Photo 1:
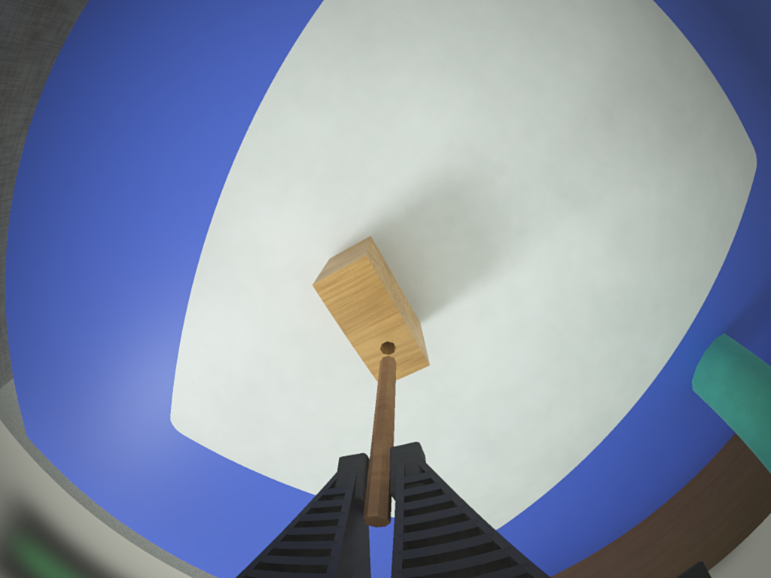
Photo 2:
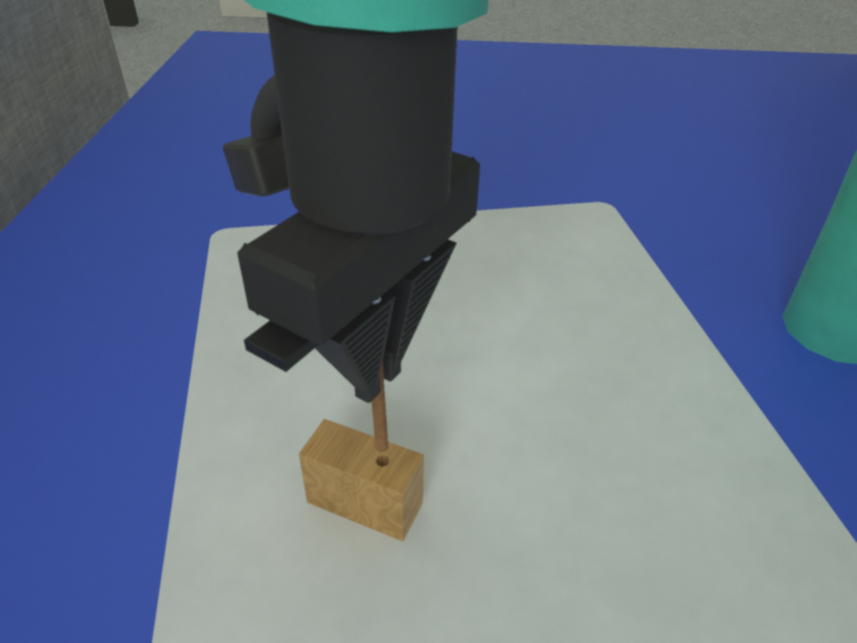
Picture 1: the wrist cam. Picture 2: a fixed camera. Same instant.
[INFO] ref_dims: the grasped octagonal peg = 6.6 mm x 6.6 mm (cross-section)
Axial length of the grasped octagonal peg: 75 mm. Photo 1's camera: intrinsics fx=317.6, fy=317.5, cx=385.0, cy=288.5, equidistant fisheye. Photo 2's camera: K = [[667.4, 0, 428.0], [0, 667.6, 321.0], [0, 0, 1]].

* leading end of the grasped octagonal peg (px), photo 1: (388, 362)
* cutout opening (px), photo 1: (388, 348)
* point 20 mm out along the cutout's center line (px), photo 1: (388, 372)
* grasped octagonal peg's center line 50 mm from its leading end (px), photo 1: (382, 451)
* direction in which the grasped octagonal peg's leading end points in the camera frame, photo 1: [0.05, -0.37, 0.93]
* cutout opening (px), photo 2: (382, 461)
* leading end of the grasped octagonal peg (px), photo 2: (382, 447)
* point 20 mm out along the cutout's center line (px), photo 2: (381, 436)
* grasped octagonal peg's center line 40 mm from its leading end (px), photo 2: (378, 397)
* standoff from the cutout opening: 11.7 mm
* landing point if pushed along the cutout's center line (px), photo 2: (382, 461)
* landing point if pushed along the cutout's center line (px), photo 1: (388, 348)
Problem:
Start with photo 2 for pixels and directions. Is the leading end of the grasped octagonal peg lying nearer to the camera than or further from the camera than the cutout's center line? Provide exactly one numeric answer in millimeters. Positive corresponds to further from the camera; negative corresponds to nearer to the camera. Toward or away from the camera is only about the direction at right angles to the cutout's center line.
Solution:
-0.1
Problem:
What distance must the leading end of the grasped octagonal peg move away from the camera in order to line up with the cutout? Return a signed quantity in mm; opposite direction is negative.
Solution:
0.1
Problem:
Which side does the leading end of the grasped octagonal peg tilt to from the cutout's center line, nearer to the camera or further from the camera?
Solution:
further
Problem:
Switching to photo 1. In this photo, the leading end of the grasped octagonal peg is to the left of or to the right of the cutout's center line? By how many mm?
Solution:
0.0 mm
